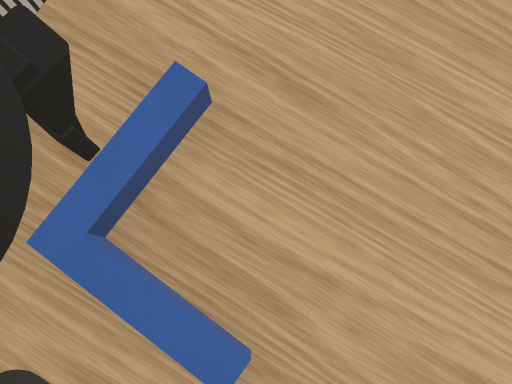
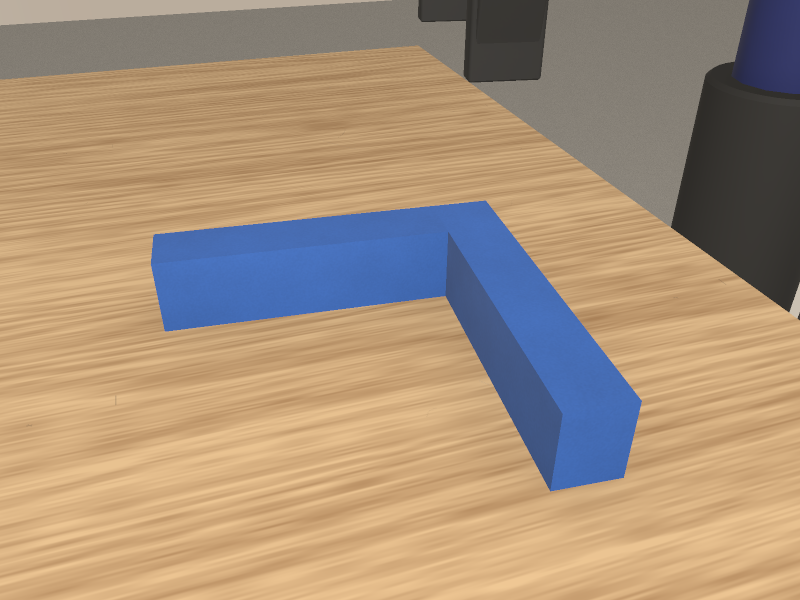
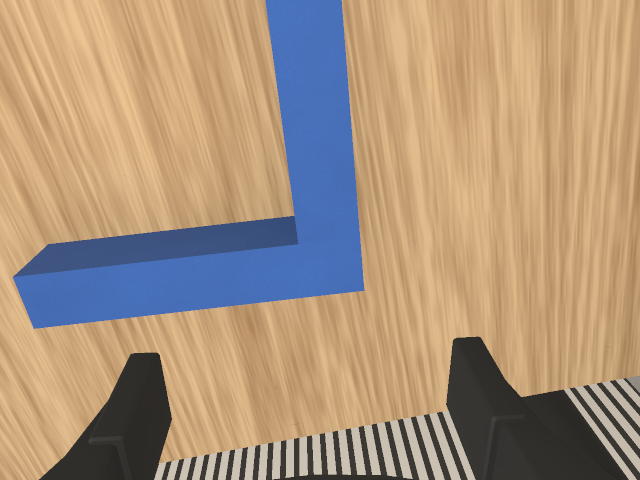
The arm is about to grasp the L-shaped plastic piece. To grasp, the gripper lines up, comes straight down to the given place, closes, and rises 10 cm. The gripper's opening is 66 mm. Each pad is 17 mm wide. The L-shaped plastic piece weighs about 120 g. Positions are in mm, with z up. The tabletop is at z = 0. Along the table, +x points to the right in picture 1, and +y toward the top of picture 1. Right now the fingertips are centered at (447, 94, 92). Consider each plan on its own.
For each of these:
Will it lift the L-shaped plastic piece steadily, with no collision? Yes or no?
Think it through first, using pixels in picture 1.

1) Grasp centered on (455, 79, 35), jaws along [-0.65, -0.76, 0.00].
Open fingertips: (35, 312) and (131, 208)
Their height above the table: 35 mm
Way in: clear.
Between the pads: nothing. They close 7 mm short of it.
Answer: No

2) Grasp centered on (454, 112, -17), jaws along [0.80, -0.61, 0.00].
Open fingertips: (78, 175) and (160, 240)
Their height above the table: -17 mm
Way in: a finger hits the table at (165, 225).
Answer: No

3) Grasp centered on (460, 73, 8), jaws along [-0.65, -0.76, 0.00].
Open fingertips: (68, 320) and (154, 226)
Their height above the table: 8 mm
Way in: clear.
The fingers overlap it by 19 mm from their tips.
Width at the pads: 22 mm
Once gripped, the pads press on it head-on.
Weight: about 120 g
Center of mass: (141, 230), 27 mm horizontally from the middle of where it's gripped
The pads can hold that.
Answer: Yes
